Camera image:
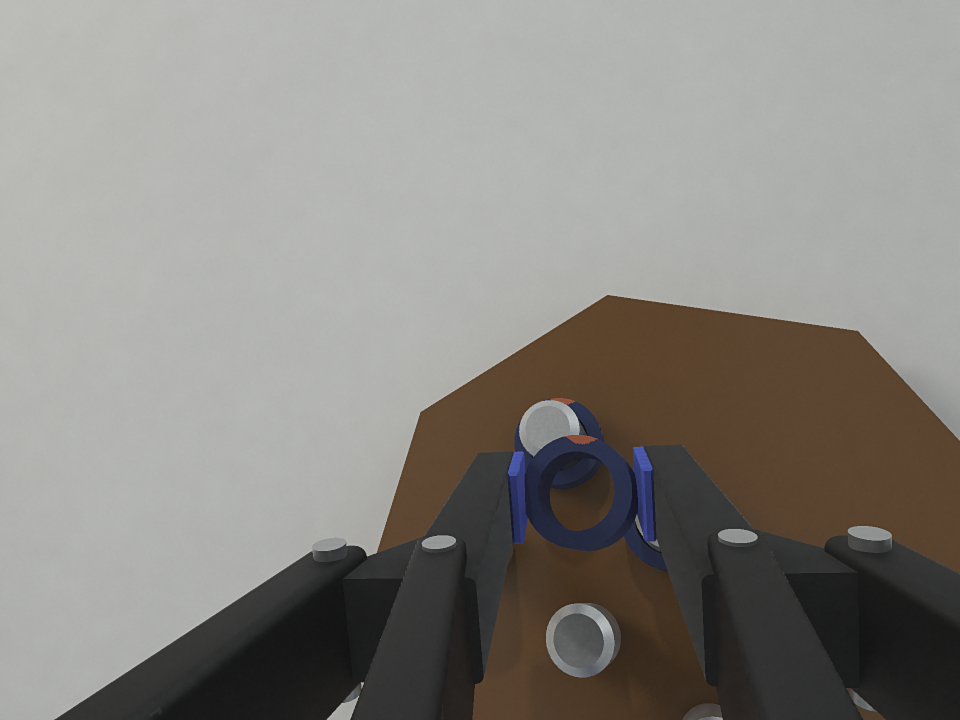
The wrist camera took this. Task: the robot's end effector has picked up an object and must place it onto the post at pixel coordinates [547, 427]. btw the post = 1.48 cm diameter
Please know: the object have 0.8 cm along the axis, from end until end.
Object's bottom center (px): x=585, y=495
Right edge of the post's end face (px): x=569, y=426
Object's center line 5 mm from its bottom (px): x=579, y=492
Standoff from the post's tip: 1.00 cm
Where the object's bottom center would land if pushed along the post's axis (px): x=591, y=501
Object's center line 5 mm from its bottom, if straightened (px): x=582, y=492
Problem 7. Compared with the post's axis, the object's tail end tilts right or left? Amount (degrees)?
7° left
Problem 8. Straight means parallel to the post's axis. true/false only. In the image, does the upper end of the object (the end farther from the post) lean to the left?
true
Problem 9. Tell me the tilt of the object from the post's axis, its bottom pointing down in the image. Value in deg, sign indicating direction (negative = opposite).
0
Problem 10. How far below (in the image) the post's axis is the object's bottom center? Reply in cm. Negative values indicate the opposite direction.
1.80
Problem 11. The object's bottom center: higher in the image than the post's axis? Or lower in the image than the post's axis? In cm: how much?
1.80 cm lower
